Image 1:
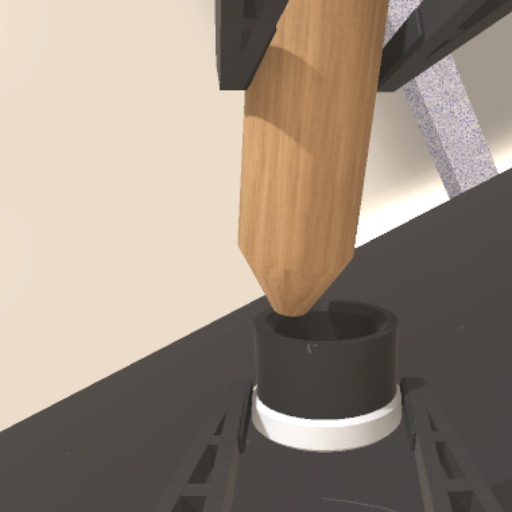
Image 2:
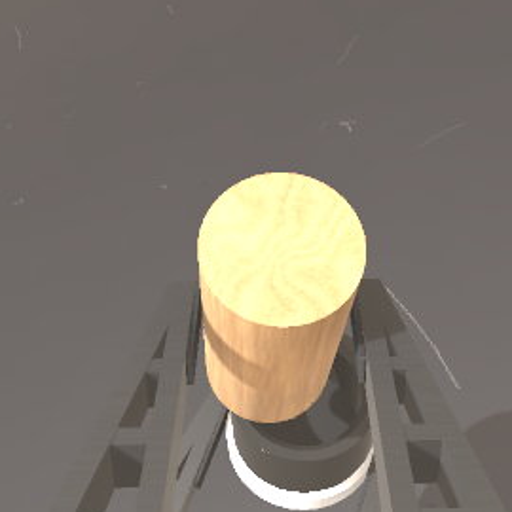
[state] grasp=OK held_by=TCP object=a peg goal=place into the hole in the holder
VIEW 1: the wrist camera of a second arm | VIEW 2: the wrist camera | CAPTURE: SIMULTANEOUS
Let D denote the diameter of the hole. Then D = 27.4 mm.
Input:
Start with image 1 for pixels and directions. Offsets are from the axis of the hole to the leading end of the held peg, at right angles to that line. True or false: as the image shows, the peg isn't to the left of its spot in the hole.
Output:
False
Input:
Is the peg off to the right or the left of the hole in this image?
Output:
The left
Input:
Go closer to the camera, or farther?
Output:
Farther.
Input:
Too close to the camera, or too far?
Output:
Too close.
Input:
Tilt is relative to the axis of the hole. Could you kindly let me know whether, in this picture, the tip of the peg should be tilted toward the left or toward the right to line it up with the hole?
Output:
The tip should be tilted toward the right.
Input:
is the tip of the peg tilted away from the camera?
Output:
yes
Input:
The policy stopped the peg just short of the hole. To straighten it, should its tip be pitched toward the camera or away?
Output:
Its tip should be pitched toward the camera.
